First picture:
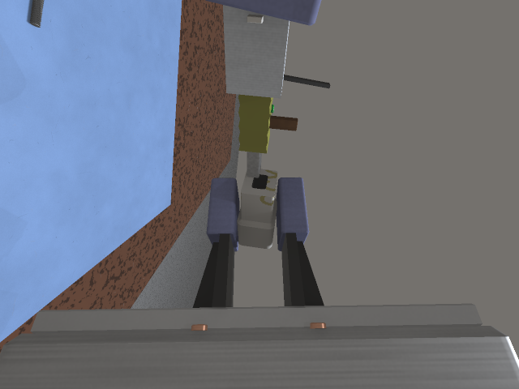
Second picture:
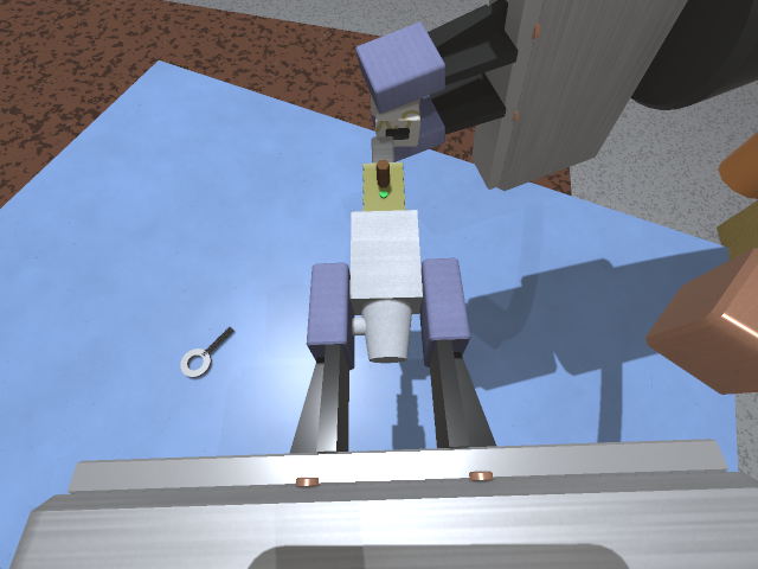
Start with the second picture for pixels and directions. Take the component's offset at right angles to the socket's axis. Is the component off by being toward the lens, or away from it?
Away from the lens, 2.8 mm.

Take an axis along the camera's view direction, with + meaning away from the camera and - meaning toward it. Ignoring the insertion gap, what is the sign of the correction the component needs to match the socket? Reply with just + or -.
-

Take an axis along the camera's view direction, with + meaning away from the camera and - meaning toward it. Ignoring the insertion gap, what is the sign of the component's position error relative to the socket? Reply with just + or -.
+

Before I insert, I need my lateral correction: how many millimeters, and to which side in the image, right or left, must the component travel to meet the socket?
5.2 mm, right

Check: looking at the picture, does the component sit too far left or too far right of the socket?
Too far left

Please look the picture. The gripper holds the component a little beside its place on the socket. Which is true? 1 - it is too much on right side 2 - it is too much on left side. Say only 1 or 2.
2
